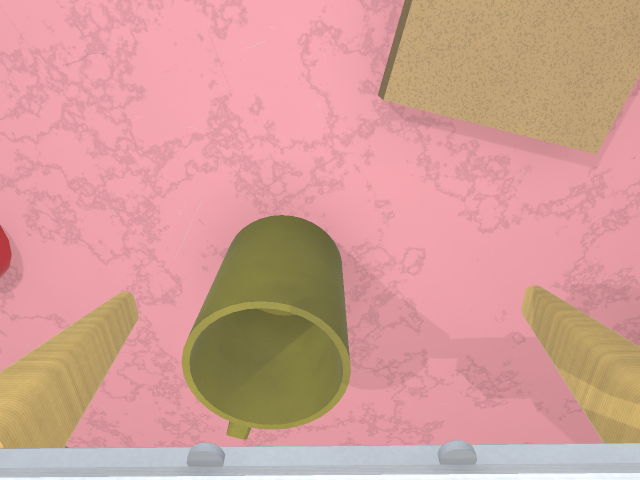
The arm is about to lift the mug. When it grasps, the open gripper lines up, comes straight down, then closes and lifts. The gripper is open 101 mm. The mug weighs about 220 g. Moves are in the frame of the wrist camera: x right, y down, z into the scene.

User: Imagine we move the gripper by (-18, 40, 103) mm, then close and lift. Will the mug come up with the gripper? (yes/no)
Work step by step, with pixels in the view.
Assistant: Open fingertips: (191, 350) and (388, 347)
Their height above the table: 74 mm
Way in: clear.
The fingers overlap it by 21 mm from their tips.
Width at the pads: 76 mm
Once gripped, the pads press on it head-on.
Weight: about 220 g
Center of mass: (275, 312), 1 mm horizontally from the middle of where it's gripped
The pads can hold that.
Answer: yes

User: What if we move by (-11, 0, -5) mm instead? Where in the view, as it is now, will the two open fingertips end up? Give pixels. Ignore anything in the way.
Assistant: (84, 308) and (490, 302)

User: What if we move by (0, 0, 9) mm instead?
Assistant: (149, 300) and (508, 294)

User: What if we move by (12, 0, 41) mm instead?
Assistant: (220, 286) and (498, 282)

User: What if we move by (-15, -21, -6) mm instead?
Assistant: (66, 223) and (475, 215)

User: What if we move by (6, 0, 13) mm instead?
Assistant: (177, 297) and (521, 292)

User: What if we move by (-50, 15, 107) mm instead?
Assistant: (133, 300) and (325, 297)
